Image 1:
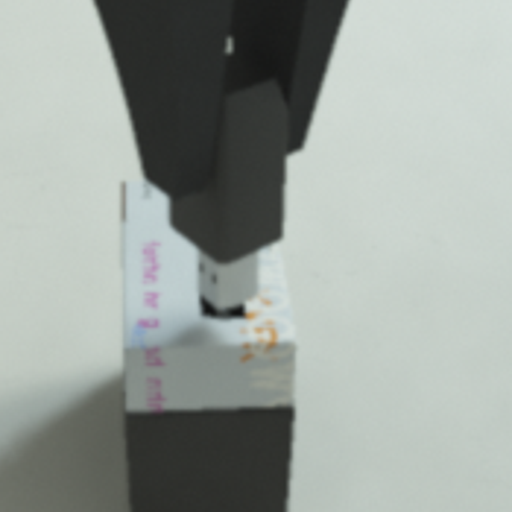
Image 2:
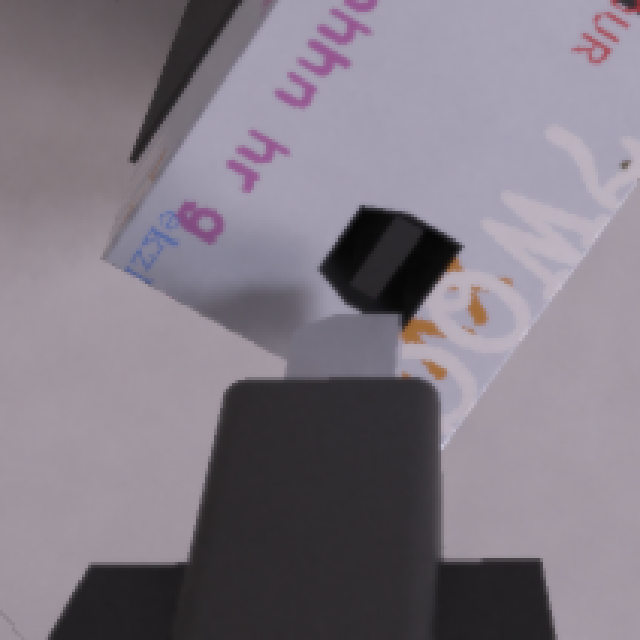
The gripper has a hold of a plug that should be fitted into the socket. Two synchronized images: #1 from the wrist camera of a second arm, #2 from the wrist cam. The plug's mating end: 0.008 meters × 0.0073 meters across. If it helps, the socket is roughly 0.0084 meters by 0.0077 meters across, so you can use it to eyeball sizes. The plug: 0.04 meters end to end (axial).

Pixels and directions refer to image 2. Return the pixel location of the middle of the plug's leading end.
[347, 364]

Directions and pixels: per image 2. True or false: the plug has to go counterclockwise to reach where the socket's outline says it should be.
False.

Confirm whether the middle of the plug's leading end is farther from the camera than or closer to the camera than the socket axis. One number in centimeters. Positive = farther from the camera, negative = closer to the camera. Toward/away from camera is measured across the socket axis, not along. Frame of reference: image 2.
0.4

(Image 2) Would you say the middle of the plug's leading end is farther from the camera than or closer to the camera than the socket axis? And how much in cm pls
farther, 0.4 cm

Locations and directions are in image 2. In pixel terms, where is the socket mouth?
[385, 263]

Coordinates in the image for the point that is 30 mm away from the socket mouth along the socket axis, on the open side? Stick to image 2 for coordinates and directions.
[360, 552]

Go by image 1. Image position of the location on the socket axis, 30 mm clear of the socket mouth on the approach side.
[222, 152]

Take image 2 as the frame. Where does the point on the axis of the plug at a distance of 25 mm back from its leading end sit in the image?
[317, 628]

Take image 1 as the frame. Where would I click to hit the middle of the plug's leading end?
[225, 293]

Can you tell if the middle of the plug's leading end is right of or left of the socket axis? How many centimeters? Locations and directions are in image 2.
left, 0.2 cm

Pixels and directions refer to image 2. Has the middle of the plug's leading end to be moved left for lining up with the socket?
no

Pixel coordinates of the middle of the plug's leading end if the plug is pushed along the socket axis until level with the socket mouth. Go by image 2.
[353, 315]

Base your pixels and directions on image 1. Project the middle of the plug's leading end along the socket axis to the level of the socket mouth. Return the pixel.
[225, 321]

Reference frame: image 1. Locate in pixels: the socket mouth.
[222, 304]

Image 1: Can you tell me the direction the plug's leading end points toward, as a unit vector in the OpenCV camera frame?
[0.05, 0.76, 0.65]

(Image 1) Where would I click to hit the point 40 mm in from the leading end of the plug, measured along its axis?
[226, 74]
